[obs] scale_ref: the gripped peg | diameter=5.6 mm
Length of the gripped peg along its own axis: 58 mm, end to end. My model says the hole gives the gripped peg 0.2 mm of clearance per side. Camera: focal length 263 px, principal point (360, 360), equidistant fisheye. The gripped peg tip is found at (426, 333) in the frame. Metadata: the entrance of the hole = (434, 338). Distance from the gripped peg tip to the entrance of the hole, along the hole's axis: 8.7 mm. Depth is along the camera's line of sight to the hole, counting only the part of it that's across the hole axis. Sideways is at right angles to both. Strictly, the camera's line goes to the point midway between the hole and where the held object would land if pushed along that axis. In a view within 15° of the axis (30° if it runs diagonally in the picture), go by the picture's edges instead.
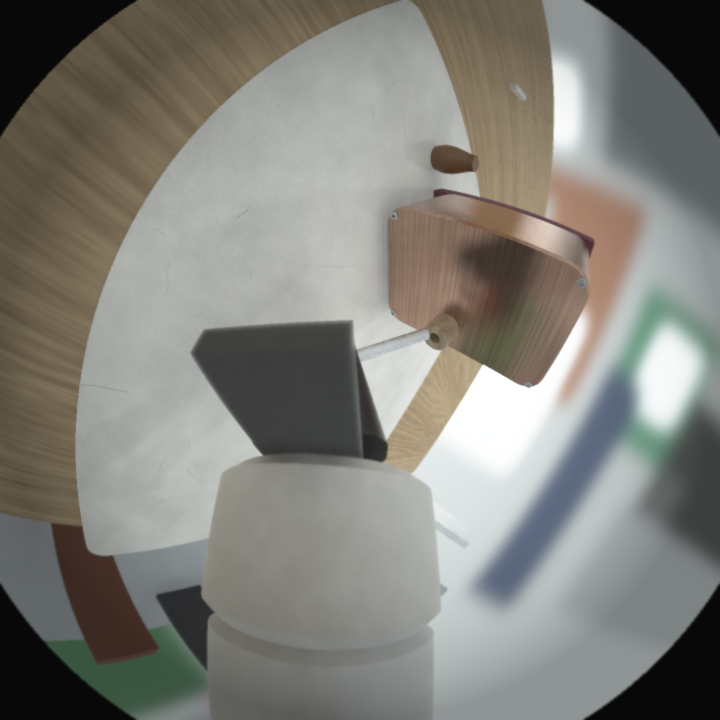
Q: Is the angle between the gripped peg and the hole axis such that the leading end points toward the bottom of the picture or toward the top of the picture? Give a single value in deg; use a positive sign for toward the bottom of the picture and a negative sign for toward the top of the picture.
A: 22
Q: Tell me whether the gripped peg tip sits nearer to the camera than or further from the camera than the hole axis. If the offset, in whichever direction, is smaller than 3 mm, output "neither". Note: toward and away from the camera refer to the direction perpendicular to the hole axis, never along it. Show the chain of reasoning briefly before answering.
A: Leading end at (426, 333), hole at (434, 338)
Gap along the axis ≈ 8.7 mm
Pushed straight in, it lands at (435, 324)
Its miss has a component of 10.8 px nearer to the camera
Scale that way ≈ 1.41 px/mm
Offset = 10.8 / 1.41 = 7.7 mm
=> nearer
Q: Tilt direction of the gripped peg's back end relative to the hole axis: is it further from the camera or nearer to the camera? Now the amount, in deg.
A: further, 10°
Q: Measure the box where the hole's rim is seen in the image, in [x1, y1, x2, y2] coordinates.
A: [428, 333, 439, 343]
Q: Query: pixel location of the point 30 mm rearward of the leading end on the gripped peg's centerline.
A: (366, 353)
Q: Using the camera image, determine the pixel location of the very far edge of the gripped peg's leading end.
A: (424, 336)
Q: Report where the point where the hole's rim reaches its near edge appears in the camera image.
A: (437, 335)
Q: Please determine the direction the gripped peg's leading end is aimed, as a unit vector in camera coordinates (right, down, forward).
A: [0.92, -0.31, 0.25]
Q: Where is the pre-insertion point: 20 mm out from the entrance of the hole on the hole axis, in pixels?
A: (411, 361)
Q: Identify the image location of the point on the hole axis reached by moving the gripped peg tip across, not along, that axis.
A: (424, 347)
